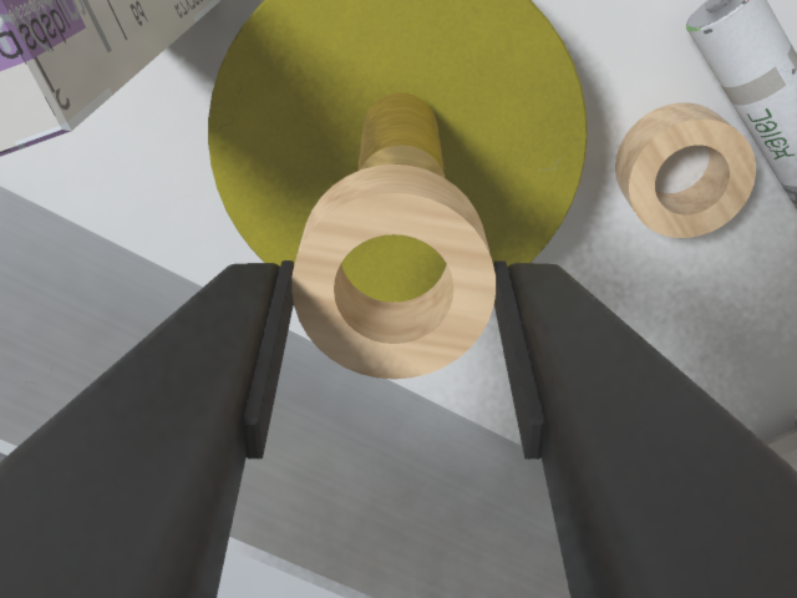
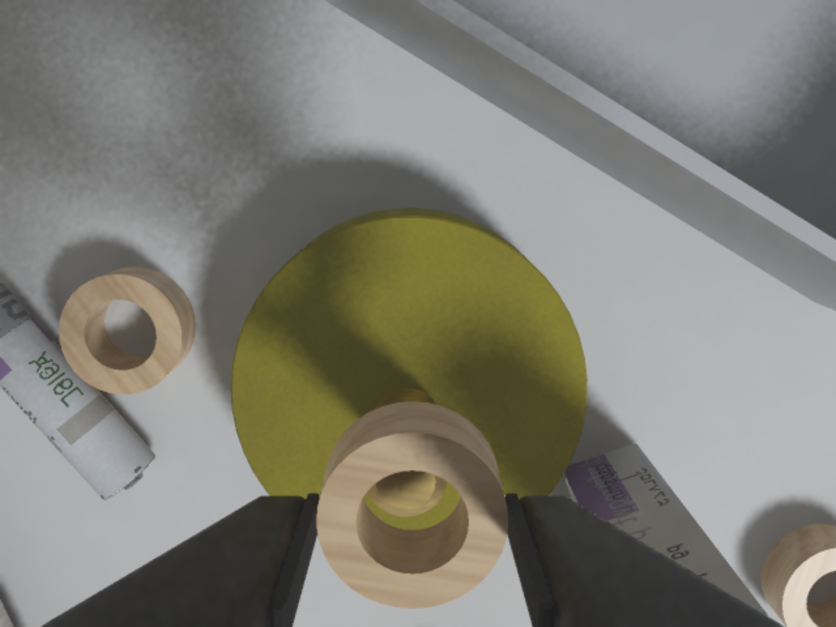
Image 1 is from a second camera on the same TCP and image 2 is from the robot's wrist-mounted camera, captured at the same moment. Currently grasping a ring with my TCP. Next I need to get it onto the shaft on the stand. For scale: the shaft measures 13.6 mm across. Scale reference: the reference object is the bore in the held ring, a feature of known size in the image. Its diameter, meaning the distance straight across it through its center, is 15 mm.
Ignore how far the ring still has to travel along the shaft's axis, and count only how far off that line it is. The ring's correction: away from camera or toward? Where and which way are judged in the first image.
Toward the camera.
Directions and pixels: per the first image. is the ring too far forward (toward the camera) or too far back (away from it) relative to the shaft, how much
too far back, 4 mm
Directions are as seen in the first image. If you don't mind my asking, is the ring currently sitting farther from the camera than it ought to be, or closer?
farther
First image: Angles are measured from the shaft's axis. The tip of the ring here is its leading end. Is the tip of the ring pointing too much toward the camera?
No
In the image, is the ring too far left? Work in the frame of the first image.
Yes
